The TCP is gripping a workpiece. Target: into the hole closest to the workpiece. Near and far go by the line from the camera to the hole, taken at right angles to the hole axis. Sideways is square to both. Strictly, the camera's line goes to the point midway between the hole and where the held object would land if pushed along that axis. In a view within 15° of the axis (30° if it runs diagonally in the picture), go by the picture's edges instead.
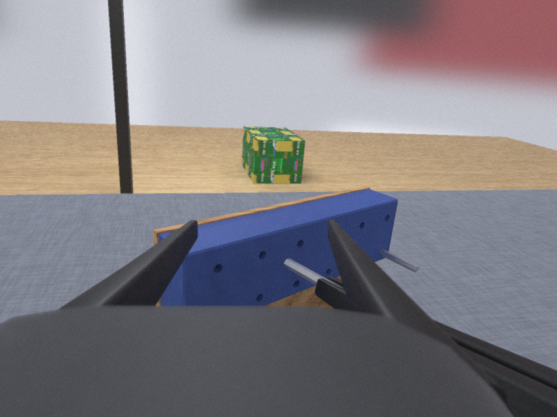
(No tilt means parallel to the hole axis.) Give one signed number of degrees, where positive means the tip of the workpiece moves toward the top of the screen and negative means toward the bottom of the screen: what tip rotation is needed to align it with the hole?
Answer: 3

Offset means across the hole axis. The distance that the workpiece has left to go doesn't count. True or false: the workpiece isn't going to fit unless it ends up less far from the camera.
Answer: True

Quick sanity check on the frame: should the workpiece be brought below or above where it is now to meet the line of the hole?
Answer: Below

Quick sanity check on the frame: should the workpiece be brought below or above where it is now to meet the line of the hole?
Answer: Below

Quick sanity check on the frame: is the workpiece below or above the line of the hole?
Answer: Above
